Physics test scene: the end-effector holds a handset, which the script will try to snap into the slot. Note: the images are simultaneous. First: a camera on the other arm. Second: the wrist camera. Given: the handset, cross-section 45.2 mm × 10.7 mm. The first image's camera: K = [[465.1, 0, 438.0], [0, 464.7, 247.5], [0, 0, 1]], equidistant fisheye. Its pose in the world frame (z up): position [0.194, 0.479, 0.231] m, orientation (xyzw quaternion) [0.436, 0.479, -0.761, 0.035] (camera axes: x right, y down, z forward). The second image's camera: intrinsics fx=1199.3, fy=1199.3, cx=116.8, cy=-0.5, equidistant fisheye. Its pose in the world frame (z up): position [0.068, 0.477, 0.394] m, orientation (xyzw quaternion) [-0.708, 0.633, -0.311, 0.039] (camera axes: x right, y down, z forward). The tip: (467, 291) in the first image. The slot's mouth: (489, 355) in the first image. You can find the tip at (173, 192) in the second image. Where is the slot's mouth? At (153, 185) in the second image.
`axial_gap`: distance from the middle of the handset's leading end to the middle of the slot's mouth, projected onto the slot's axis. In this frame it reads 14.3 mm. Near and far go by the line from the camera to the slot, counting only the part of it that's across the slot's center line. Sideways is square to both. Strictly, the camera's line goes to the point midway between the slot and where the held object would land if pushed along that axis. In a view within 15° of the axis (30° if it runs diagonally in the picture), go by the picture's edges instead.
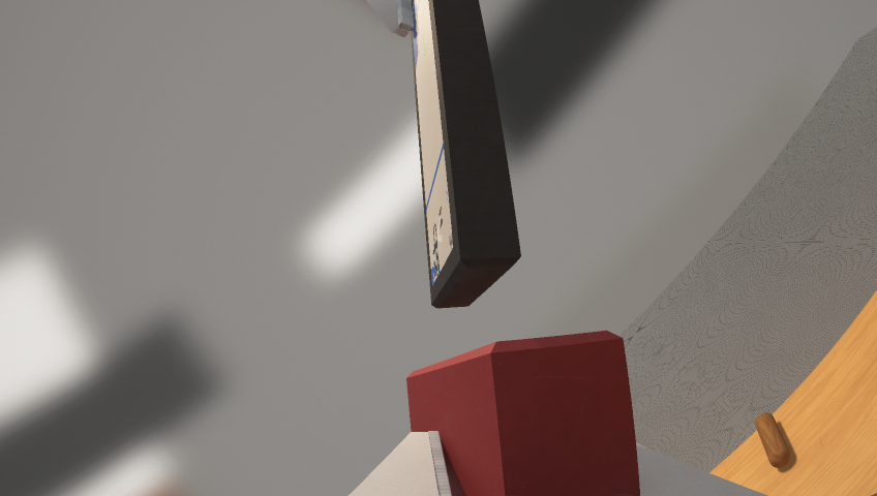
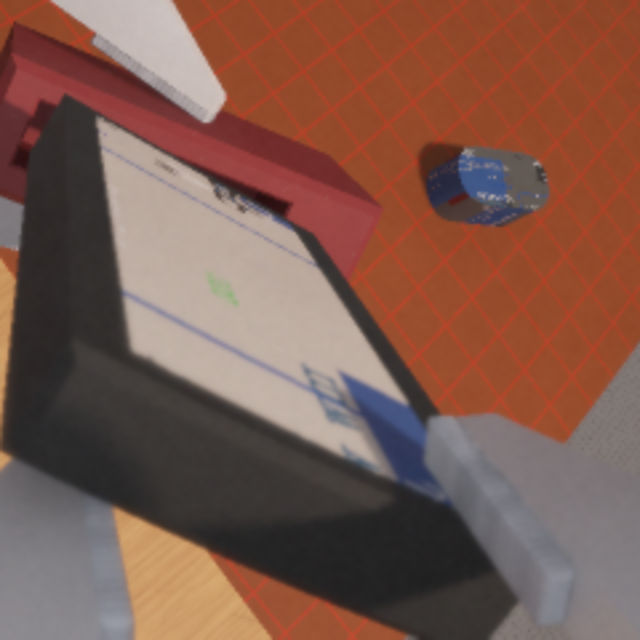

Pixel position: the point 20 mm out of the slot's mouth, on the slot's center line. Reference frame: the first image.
(479, 264)
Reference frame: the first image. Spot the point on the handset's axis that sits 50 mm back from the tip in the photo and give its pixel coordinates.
(447, 95)
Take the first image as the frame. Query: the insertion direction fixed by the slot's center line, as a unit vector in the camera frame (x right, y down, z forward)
[0.09, 0.95, -0.30]
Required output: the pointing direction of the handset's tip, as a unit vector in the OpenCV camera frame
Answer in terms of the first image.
[0.08, 0.96, -0.28]
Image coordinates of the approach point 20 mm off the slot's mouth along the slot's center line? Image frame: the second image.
(166, 220)
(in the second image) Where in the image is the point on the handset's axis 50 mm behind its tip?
(213, 303)
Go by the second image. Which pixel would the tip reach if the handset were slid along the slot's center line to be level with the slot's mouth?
(163, 169)
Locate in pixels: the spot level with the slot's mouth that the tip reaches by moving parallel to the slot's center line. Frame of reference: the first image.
(474, 357)
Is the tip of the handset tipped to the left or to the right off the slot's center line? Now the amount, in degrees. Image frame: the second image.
Right, 1°
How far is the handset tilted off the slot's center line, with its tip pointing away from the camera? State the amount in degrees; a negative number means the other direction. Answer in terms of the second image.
1
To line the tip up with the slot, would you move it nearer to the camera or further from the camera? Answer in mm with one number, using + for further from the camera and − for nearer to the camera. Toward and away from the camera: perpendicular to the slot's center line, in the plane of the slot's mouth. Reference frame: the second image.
2
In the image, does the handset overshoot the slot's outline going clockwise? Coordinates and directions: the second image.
Yes.
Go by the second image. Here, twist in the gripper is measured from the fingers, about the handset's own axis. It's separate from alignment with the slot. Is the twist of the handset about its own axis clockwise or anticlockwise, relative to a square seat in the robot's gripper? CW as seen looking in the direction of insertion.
Clockwise
